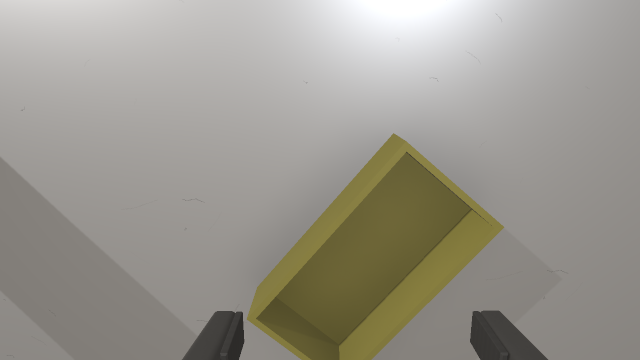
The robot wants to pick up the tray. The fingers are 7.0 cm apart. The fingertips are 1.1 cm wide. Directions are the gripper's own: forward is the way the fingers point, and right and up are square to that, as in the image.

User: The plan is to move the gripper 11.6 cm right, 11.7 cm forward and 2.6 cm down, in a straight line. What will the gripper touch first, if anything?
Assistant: The tray

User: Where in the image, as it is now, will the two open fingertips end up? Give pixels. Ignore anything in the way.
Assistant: [473, 251] and [589, 251]

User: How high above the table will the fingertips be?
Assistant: 2.8 cm

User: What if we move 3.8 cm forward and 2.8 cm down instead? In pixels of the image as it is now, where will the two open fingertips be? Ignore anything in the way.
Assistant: [264, 332] and [432, 332]

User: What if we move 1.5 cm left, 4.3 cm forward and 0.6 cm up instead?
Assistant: [225, 252] and [396, 251]
